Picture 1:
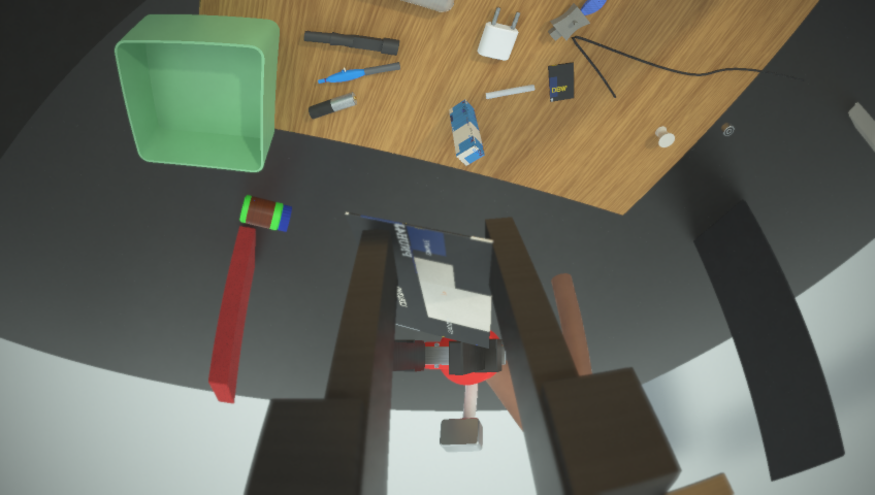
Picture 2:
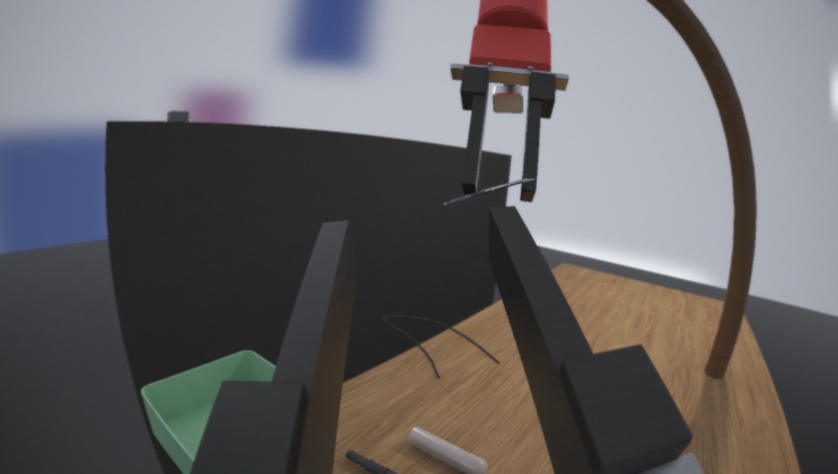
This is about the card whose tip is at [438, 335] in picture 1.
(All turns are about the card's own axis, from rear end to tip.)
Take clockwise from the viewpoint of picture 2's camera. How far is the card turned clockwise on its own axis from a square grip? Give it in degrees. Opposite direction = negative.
-22.4

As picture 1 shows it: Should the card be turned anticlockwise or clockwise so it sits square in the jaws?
Anticlockwise

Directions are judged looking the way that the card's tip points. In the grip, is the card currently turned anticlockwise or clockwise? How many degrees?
22.4 deg clockwise

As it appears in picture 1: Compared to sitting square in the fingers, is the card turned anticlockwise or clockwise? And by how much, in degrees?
22.4 deg clockwise
